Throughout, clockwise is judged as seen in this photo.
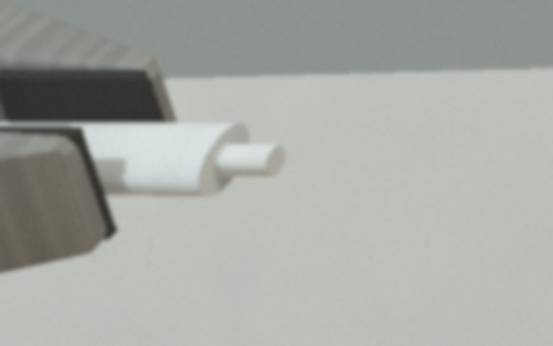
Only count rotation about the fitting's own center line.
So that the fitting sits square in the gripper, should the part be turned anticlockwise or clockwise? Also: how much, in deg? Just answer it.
11° clockwise

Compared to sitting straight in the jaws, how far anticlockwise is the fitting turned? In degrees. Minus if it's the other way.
11
